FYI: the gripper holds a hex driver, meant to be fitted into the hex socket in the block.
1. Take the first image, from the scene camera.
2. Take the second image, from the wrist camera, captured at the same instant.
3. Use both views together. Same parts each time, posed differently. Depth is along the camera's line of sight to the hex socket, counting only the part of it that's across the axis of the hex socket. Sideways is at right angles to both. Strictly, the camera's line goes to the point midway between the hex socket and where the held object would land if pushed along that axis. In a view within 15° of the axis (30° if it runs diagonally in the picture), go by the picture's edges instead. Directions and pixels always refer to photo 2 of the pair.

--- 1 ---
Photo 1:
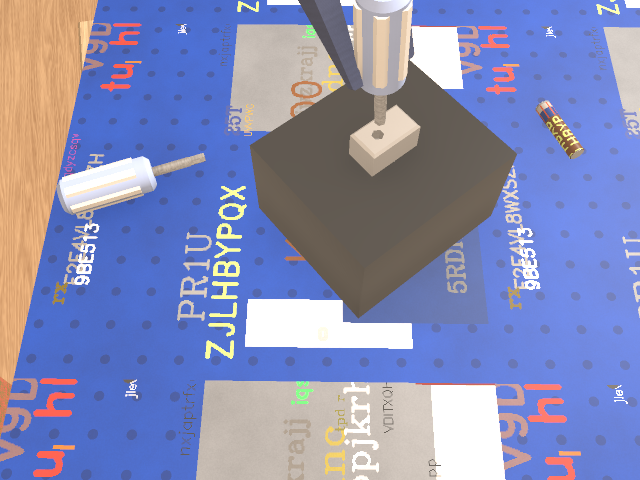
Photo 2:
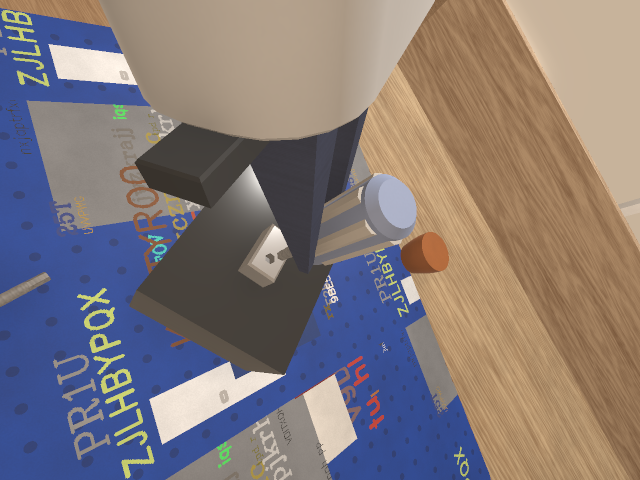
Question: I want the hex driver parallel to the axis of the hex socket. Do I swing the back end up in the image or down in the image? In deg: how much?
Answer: 2° up
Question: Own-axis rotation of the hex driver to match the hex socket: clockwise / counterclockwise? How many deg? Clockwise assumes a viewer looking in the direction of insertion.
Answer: 7° clockwise

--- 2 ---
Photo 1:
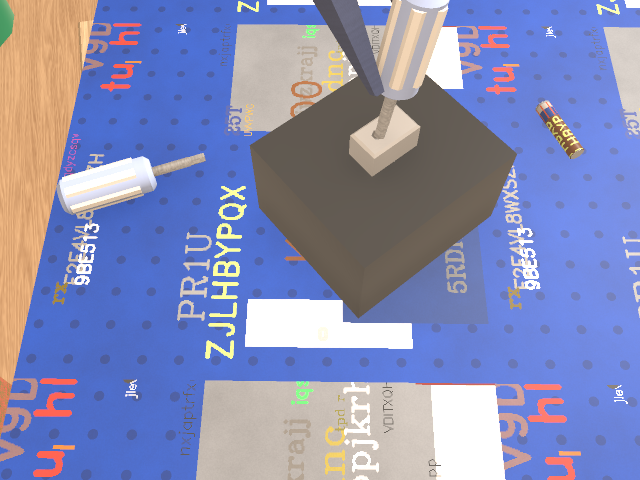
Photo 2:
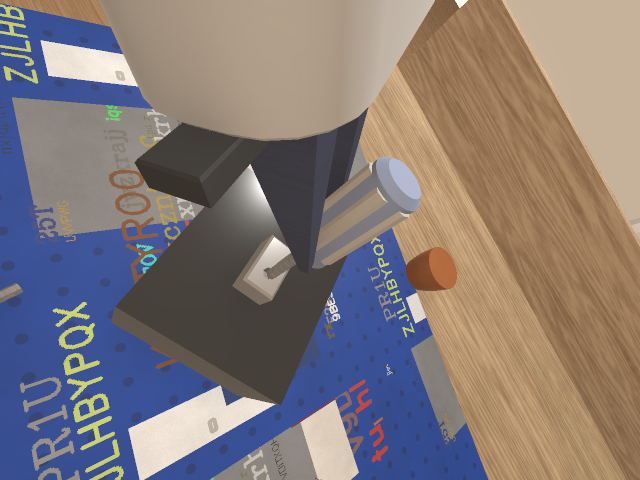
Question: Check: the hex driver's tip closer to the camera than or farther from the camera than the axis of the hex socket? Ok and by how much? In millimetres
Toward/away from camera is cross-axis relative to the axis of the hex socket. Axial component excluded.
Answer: 0.6 mm farther
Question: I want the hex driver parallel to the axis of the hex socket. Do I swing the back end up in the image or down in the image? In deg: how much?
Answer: 5° down
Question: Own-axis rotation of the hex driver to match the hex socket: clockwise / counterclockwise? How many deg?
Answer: 0°

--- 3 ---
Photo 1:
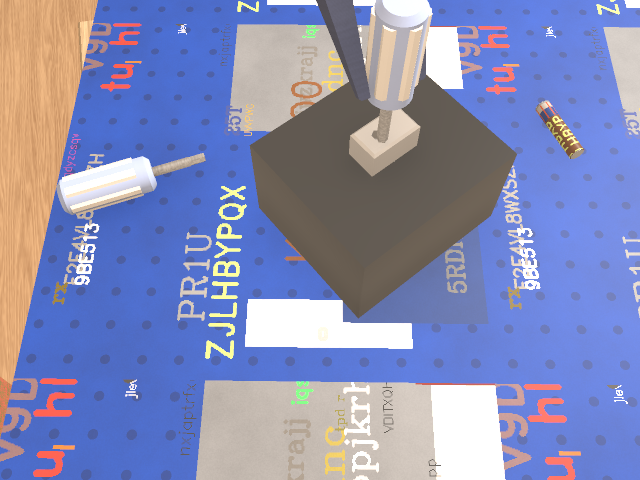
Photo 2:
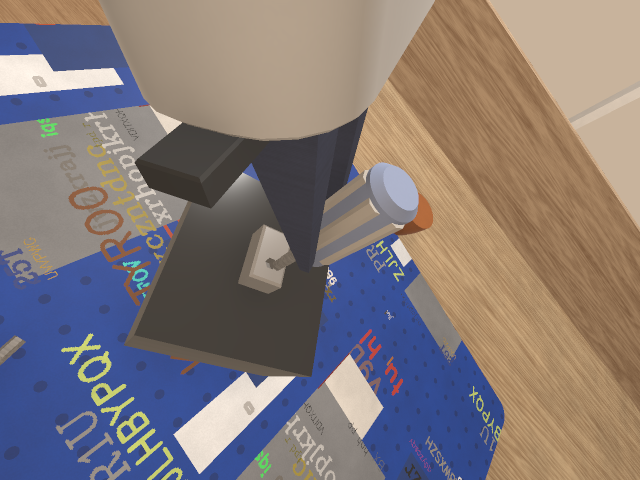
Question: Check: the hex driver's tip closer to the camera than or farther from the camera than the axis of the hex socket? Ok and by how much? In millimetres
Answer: 2.2 mm farther
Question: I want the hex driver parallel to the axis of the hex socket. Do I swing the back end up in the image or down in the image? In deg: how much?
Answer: 1° down
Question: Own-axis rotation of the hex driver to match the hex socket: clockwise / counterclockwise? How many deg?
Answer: 16° counterclockwise

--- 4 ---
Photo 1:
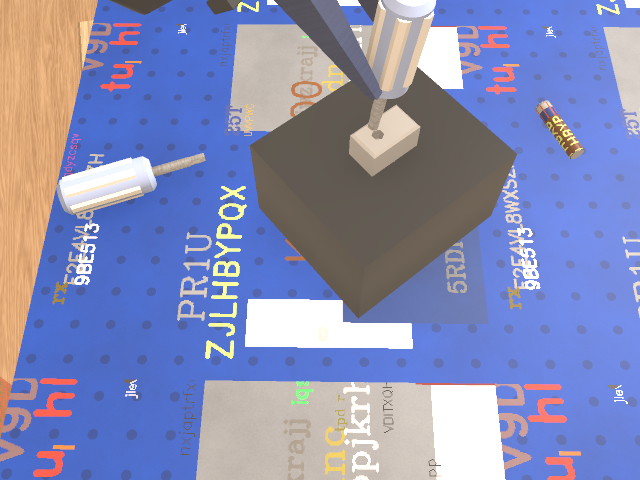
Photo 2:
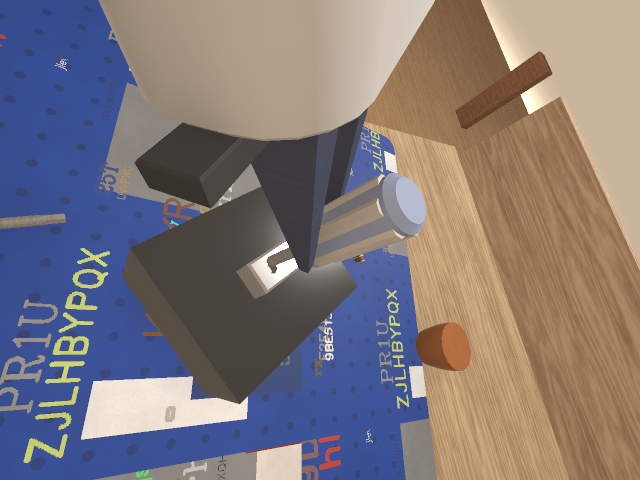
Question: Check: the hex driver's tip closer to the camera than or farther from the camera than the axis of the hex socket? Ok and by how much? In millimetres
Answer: 0.7 mm closer
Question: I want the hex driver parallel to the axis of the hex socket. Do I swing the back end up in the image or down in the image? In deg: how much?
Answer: 4° up
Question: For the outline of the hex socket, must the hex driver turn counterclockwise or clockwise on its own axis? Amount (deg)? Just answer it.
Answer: 2° clockwise

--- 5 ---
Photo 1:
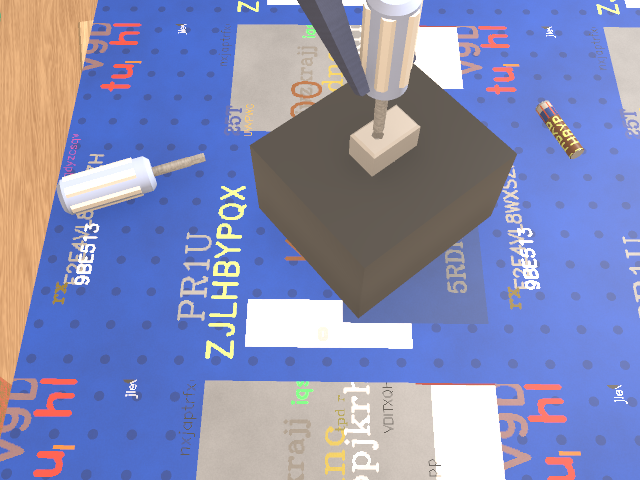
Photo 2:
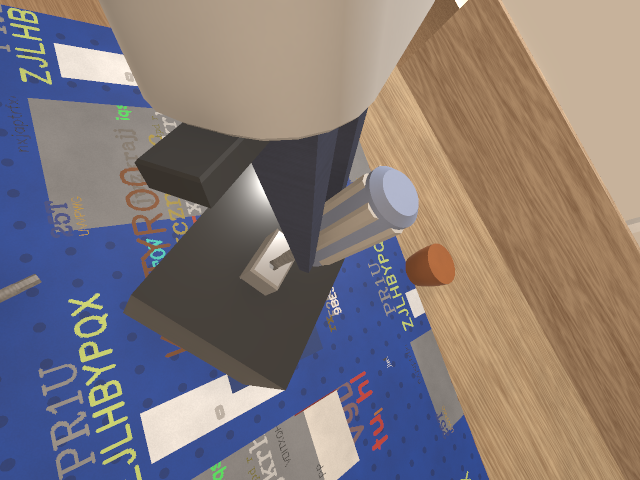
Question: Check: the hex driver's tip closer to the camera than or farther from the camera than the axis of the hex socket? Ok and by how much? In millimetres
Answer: 0.0 mm
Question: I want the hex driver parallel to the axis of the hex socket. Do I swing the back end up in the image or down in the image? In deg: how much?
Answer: 0°
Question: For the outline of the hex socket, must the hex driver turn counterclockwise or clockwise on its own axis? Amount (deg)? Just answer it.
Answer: 0°

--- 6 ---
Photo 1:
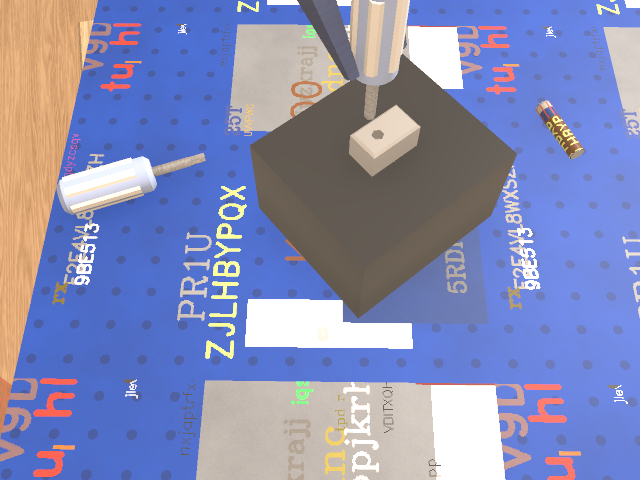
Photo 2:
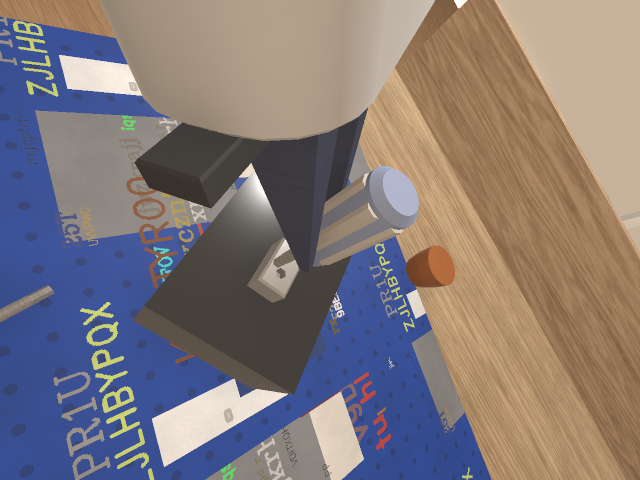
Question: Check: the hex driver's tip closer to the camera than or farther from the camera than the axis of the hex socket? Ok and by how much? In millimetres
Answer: 3.6 mm closer
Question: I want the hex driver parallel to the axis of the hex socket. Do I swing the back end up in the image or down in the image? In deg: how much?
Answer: 0°
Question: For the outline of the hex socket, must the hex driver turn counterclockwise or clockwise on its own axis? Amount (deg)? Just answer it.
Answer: 1° counterclockwise
